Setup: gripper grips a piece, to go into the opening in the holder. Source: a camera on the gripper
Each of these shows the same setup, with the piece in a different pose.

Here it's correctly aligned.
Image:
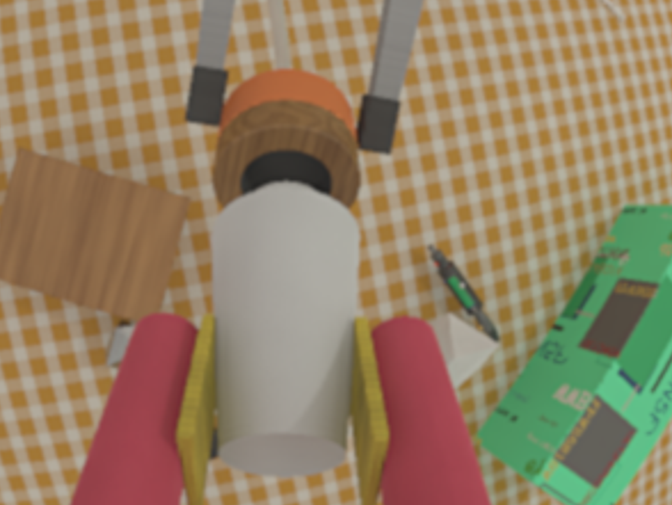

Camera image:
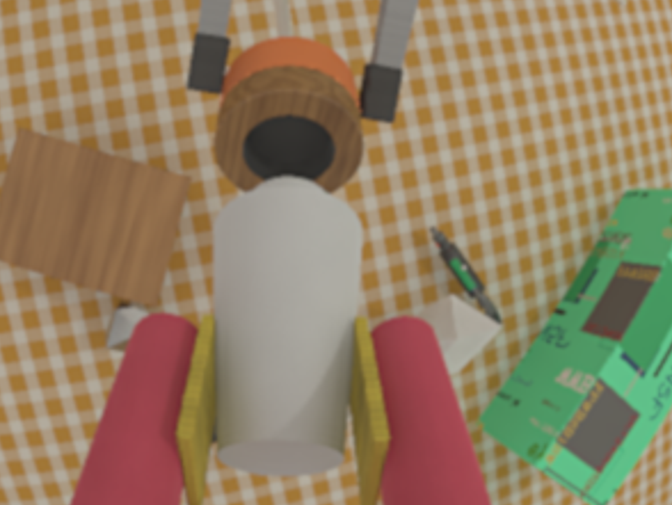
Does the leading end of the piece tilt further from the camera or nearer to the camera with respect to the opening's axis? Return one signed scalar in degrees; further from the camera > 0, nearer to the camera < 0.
-3

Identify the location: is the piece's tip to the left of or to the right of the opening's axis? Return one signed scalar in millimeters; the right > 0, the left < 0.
0

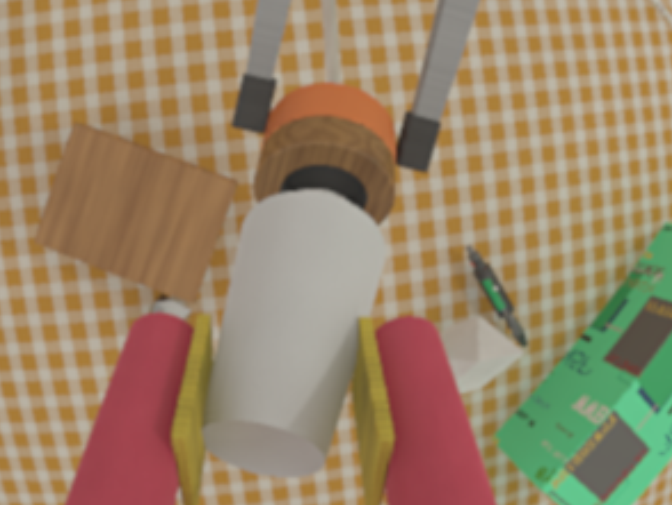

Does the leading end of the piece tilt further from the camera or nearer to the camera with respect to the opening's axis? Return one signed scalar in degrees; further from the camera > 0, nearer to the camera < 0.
6

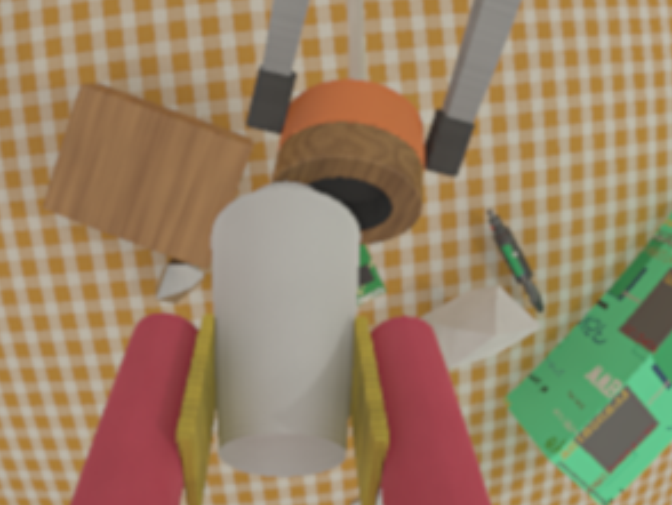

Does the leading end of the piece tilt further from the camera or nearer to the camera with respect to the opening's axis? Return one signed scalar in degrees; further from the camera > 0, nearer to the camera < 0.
11

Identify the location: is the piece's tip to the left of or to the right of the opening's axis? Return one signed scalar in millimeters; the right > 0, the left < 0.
-13

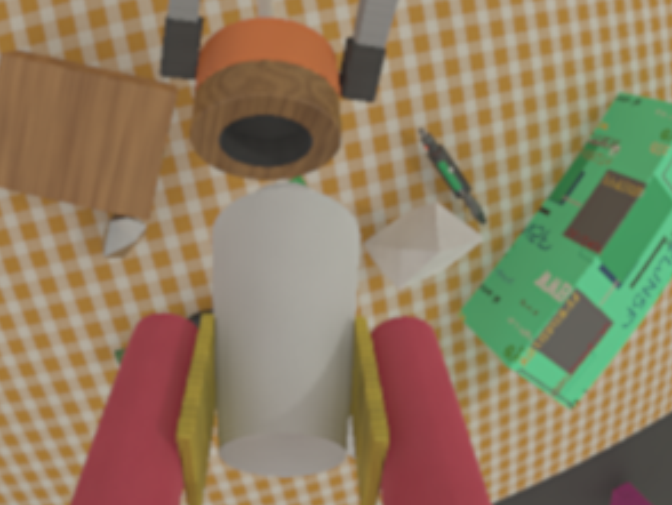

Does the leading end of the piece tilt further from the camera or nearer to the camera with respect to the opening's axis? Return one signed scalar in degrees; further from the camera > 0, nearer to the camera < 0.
17

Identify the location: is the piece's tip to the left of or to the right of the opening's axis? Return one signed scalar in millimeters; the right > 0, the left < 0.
5

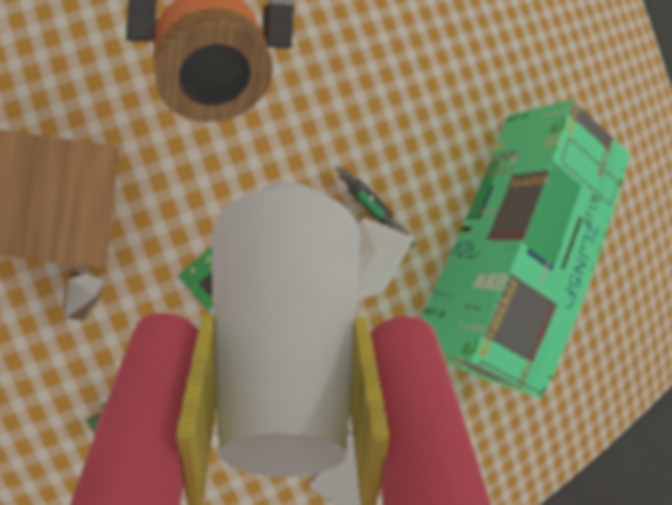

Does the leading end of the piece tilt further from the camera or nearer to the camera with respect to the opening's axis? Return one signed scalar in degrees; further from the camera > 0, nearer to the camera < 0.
3

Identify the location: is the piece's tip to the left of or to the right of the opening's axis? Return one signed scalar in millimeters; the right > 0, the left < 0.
9

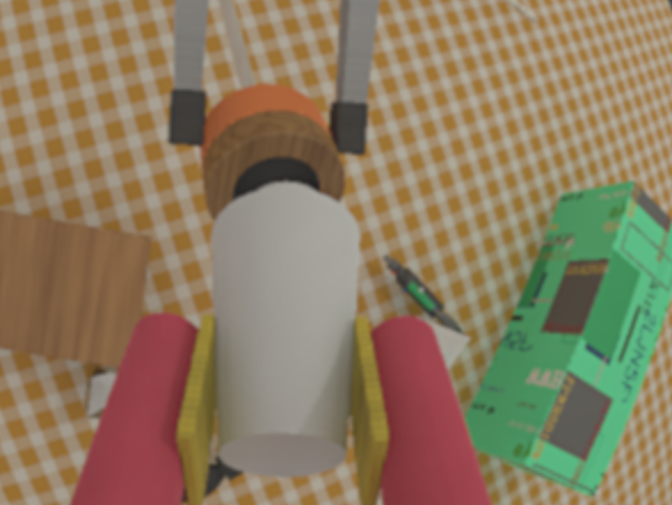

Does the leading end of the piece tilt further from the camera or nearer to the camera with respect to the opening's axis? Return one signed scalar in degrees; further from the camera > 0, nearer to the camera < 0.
-2

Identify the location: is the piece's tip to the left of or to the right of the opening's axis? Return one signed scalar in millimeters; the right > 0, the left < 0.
1

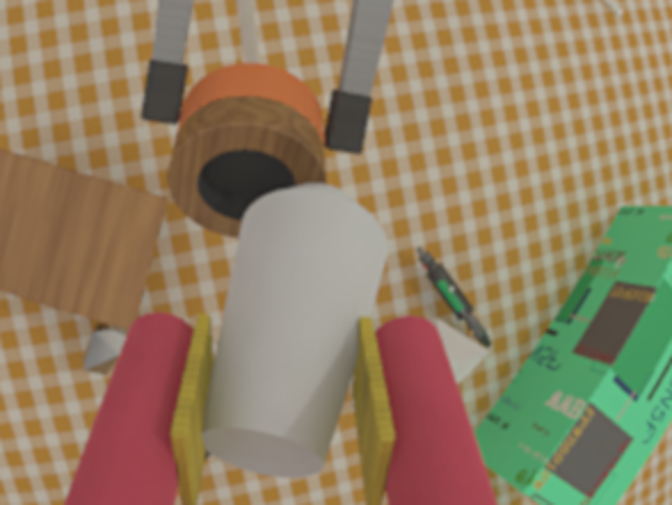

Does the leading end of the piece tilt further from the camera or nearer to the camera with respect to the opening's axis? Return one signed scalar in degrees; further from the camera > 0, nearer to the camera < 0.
0

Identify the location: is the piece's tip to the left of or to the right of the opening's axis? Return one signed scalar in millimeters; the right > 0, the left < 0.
17
